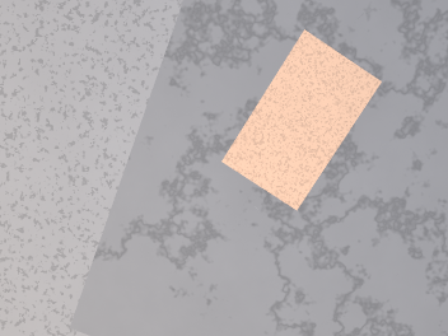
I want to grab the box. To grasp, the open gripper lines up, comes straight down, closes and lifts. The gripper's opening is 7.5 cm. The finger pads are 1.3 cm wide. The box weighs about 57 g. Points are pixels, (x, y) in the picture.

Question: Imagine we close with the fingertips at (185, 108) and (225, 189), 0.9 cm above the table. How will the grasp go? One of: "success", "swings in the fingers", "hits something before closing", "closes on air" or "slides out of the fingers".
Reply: closes on air
